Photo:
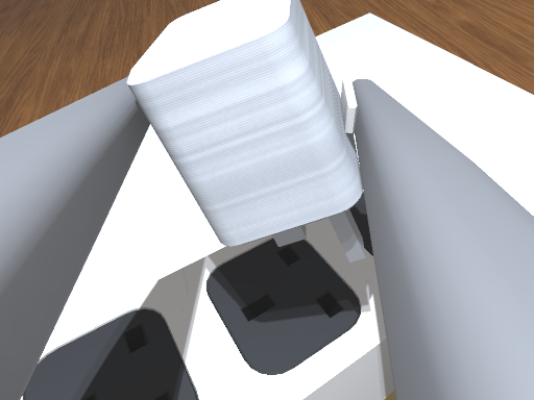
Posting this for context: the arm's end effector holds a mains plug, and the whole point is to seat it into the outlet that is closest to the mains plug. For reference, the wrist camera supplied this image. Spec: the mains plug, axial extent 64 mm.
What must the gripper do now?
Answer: Tilt the mains plug's tail end 19 degrees to the right and 2 degrees nearer to the camera, pivoting on its leading end. Roll it 33 degrees anticlockwise, as seen from its tail end. Shift the mains plug 11.9 mm to the left and 3.4 mm further from the camera. Then slide it straight in.
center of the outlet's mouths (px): [280, 293]
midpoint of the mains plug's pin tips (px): [319, 230]
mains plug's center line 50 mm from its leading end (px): [241, 72]
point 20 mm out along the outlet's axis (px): [276, 240]
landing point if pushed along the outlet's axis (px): [322, 300]
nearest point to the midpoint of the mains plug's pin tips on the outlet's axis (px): [274, 224]
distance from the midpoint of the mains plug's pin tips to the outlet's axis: 12.3 mm
